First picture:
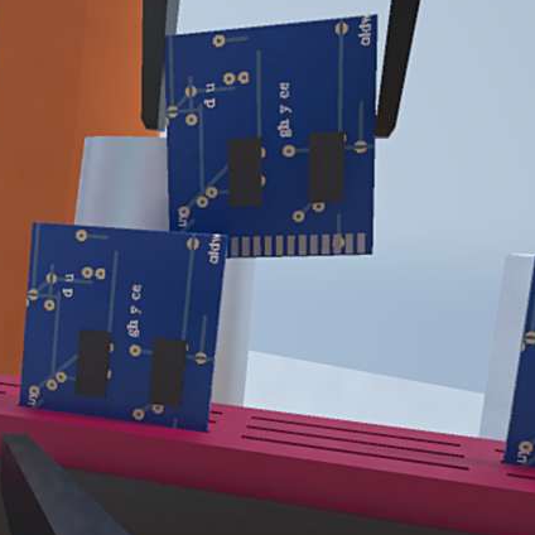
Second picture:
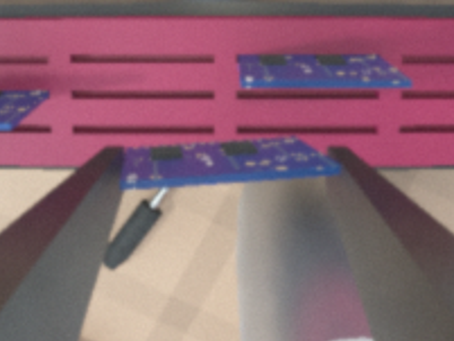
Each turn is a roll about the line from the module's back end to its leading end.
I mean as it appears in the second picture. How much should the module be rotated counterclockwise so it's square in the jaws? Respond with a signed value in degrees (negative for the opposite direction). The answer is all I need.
-3
